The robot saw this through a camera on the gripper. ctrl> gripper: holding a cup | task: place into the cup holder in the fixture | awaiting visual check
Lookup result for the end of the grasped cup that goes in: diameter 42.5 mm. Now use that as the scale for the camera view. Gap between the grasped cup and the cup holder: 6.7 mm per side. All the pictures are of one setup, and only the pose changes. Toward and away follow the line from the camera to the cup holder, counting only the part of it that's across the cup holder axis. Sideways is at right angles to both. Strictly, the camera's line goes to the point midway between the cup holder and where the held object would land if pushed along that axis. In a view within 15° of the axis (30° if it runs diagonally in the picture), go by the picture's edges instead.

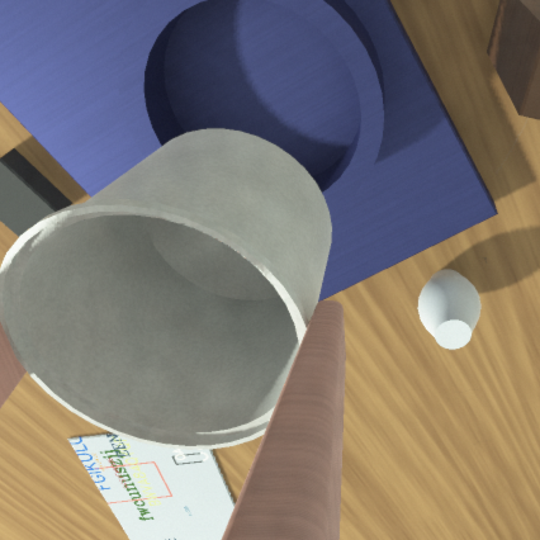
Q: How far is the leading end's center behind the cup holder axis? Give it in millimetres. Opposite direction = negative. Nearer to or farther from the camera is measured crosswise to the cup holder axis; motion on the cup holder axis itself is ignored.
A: 9.0
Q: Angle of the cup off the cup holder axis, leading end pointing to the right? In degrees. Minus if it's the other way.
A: 5
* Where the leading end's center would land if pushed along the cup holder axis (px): (266, 152)

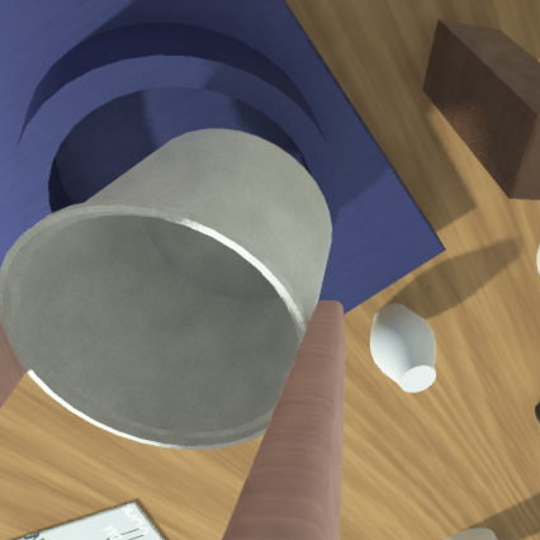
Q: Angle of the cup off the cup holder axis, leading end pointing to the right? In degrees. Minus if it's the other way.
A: 21
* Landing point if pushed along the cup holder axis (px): (232, 201)

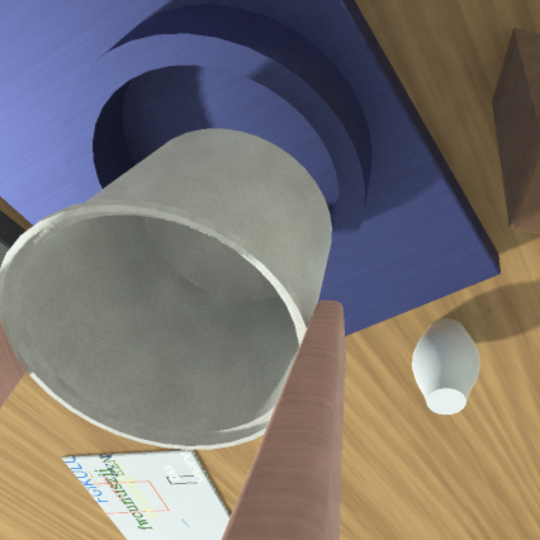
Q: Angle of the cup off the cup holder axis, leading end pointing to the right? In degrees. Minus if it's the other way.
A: 4
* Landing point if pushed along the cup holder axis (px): (249, 193)

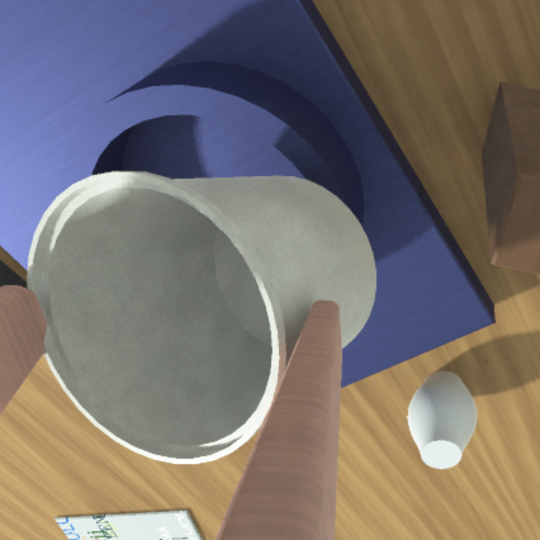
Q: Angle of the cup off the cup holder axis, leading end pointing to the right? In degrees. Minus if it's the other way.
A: 24
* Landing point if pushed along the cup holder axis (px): (301, 247)

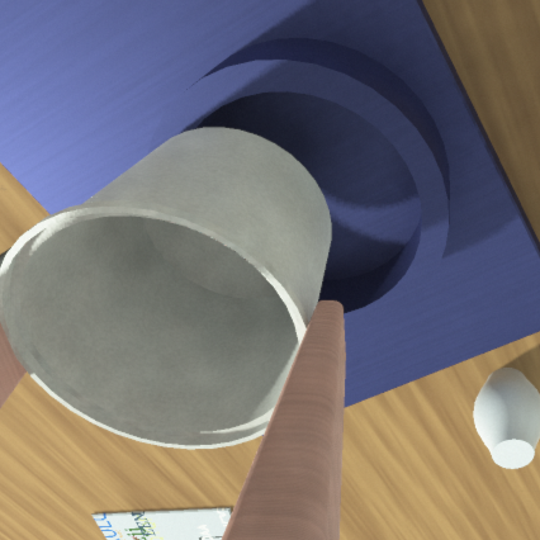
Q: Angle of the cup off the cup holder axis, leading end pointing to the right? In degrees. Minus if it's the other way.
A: 0
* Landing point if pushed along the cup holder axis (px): (240, 213)

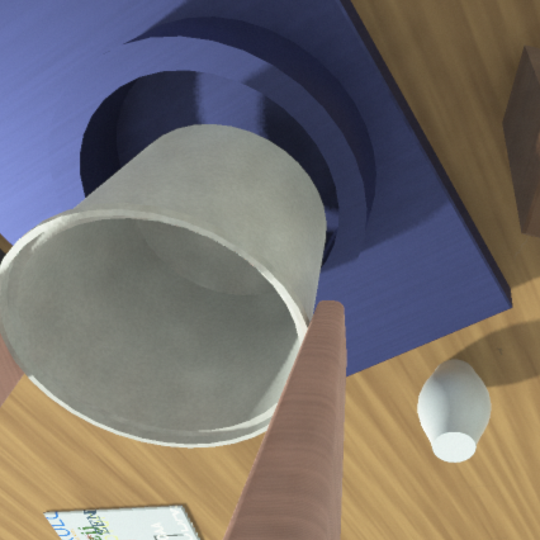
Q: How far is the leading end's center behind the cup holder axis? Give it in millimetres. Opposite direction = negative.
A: 0.0
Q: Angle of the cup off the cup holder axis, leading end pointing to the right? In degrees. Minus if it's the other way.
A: -2
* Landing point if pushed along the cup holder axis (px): (231, 214)

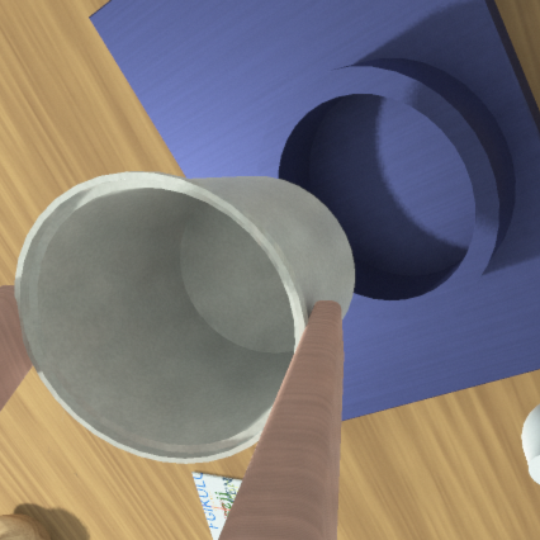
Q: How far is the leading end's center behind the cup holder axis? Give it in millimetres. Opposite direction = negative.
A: 15.4
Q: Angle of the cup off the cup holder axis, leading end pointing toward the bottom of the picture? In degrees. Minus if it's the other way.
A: 3
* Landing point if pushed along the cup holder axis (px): (327, 225)

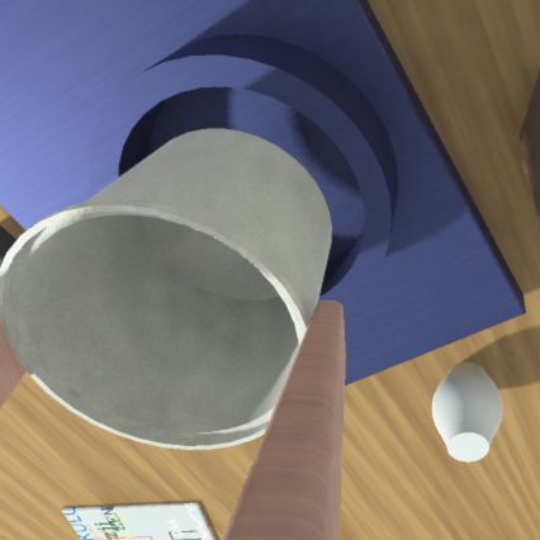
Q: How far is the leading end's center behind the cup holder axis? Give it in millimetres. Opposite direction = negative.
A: 0.0
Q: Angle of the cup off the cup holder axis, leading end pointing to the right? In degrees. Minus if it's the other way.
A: 0
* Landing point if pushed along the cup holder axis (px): (244, 210)
